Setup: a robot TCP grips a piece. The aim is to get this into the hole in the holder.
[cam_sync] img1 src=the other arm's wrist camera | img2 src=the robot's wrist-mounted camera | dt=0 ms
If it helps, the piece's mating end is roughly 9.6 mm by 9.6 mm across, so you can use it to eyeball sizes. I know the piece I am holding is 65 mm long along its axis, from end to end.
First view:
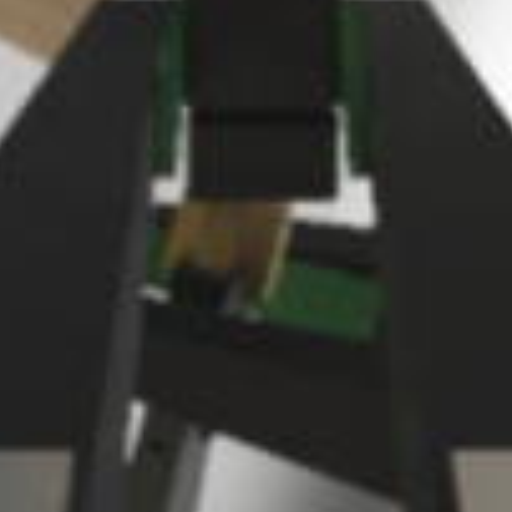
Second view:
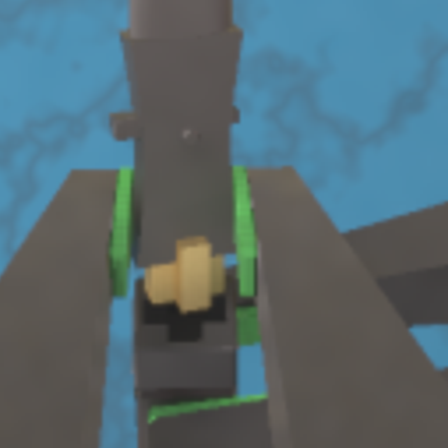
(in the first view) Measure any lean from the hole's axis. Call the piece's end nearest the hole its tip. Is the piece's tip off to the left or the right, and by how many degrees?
The right, 15°

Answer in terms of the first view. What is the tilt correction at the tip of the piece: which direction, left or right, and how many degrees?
Left, 15°

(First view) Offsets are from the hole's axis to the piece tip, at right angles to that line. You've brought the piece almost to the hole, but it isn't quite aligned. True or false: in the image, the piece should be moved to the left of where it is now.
False
